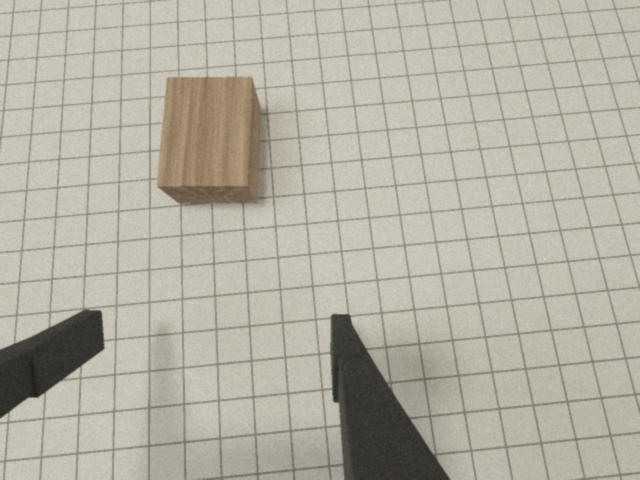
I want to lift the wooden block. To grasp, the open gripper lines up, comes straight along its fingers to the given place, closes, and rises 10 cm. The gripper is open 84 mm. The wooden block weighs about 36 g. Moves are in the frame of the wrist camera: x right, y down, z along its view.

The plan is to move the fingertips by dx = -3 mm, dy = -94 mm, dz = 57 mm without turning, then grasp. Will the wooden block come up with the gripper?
Yes.

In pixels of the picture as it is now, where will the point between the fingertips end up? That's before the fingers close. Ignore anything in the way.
(242, 128)

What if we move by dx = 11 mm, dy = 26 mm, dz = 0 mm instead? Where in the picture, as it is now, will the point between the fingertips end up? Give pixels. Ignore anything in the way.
(247, 401)

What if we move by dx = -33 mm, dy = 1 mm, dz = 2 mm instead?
(131, 332)

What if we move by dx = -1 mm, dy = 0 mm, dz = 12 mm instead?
(222, 323)

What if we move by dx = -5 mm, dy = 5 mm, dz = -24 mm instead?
(178, 368)

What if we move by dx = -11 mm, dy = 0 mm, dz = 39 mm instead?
(218, 310)

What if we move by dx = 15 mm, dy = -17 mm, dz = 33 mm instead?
(270, 277)

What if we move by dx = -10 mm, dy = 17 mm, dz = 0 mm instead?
(189, 377)
